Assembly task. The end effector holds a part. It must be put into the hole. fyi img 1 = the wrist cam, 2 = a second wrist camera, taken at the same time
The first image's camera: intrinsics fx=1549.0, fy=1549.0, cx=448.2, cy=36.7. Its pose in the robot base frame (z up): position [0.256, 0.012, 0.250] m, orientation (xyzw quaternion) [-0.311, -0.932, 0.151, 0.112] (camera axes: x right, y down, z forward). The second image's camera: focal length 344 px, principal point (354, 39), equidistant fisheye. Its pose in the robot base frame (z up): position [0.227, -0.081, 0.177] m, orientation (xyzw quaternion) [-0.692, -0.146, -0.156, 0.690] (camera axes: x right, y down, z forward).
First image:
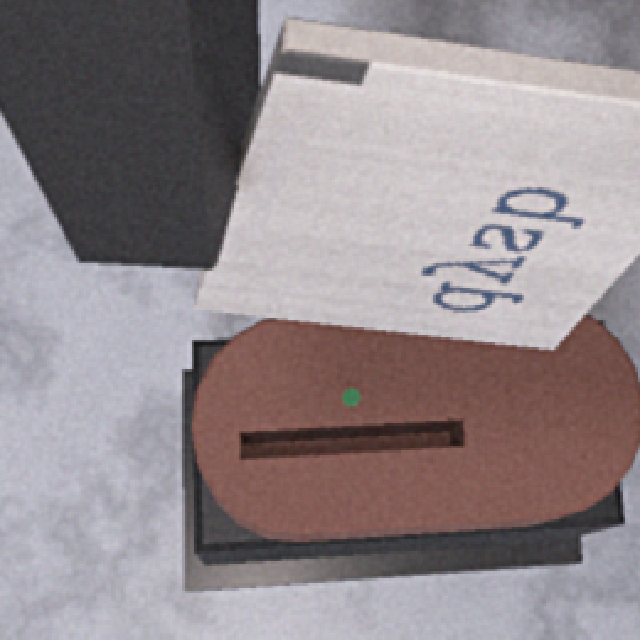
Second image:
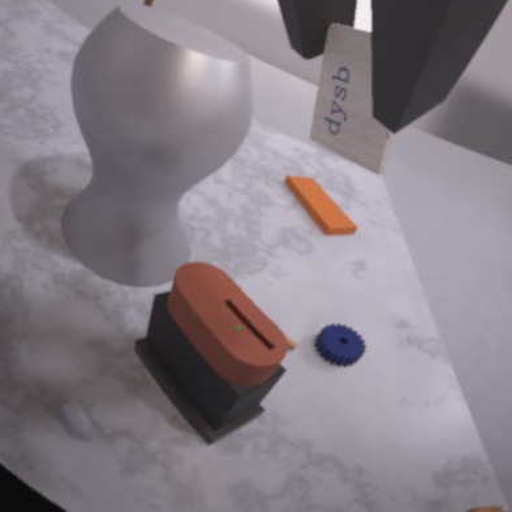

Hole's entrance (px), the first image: (353, 438)
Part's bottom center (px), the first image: (378, 315)
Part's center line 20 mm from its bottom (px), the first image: (460, 179)
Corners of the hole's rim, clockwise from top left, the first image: (240, 432), (462, 419), (464, 445), (241, 458)
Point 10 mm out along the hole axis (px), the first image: (358, 428)
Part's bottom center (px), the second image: (343, 155)
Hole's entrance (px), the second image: (248, 323)
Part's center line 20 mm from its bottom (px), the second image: (358, 80)
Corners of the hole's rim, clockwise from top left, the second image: (223, 300), (229, 298), (275, 346), (269, 350)
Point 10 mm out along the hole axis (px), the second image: (256, 308)
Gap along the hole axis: 75.1 mm
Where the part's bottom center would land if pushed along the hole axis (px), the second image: (253, 329)
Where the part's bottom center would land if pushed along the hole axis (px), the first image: (328, 440)

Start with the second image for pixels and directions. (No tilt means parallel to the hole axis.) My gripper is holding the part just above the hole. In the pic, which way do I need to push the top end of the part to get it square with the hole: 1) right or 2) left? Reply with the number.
1

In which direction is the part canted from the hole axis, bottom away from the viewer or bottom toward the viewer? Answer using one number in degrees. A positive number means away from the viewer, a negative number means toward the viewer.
5

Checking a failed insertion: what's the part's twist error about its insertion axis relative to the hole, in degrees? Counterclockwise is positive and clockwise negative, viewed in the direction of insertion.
-7°

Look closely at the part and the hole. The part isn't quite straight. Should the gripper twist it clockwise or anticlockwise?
anticlockwise

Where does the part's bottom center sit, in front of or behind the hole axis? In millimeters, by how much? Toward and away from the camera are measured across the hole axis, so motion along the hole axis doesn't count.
In front, 1.2 mm

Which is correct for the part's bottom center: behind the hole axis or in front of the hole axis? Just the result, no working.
In front

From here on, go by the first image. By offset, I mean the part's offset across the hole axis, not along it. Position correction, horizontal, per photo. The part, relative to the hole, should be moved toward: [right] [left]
Right

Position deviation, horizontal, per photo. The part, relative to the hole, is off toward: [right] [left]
Left
